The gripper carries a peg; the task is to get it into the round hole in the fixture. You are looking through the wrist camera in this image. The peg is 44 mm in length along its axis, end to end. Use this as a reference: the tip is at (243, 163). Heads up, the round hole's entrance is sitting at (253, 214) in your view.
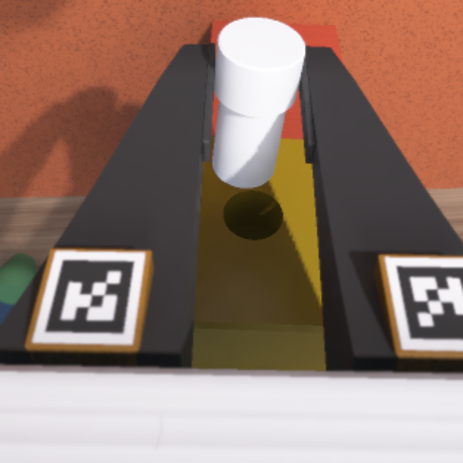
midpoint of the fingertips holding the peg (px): (256, 53)
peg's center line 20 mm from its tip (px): (251, 112)
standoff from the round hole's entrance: 22 mm
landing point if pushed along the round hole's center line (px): (240, 211)
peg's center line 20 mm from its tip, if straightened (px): (246, 113)
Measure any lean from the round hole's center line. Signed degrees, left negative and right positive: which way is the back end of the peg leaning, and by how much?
+4°
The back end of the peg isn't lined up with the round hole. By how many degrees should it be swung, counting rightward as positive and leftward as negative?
-4°
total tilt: 4°
